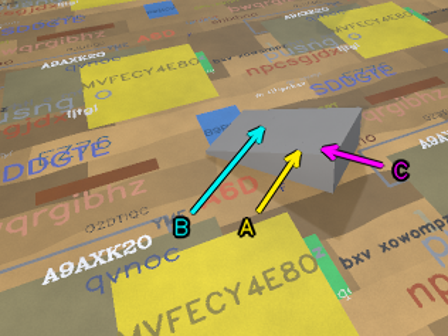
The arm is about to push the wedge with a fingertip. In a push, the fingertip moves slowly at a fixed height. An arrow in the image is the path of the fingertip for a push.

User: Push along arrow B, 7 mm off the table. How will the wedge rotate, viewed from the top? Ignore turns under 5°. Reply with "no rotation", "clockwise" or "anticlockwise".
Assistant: clockwise
